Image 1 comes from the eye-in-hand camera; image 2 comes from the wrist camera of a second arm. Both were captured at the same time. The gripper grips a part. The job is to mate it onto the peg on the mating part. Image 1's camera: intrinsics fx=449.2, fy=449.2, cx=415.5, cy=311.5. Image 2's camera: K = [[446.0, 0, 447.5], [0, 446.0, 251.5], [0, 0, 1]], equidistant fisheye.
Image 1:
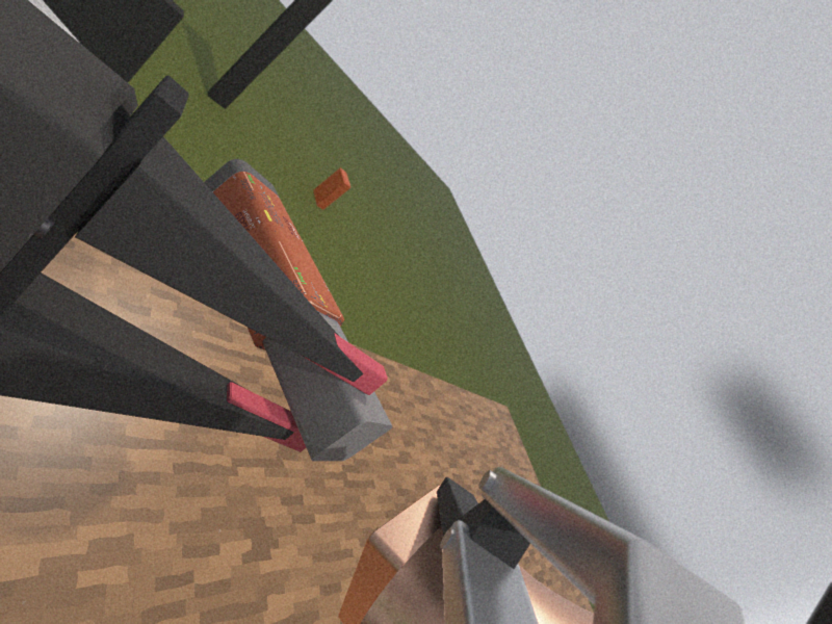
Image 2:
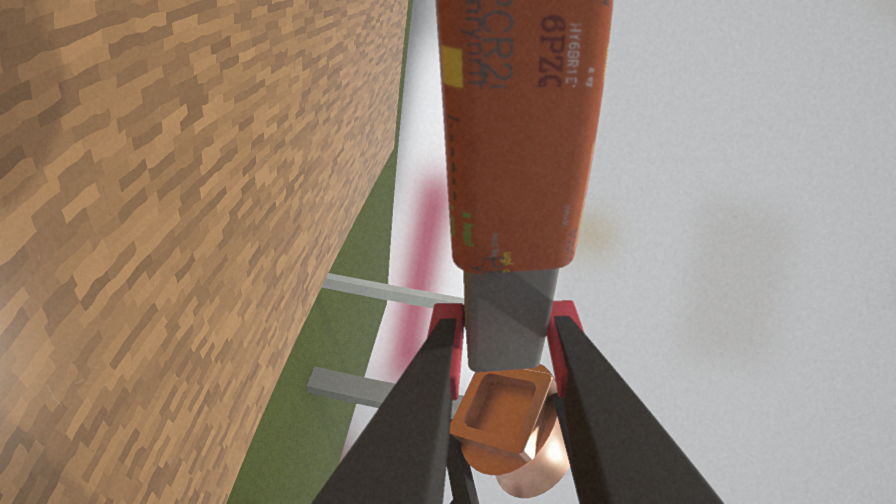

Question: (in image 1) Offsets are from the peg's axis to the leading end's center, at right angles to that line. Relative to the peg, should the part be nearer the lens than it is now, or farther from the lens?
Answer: Farther
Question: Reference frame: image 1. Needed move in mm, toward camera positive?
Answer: -7.0 mm
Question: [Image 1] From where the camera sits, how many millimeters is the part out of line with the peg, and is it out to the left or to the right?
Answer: 2.9 mm, to the left
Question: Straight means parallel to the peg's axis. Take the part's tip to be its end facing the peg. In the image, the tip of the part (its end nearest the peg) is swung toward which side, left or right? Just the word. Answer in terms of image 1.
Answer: left
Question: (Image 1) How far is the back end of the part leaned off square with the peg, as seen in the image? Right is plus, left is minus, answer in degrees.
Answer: 18.8°
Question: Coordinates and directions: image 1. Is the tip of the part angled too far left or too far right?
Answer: Too far left
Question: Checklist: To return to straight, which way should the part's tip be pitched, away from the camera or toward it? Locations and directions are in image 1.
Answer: The tip should be pitched 11.9° toward the camera.
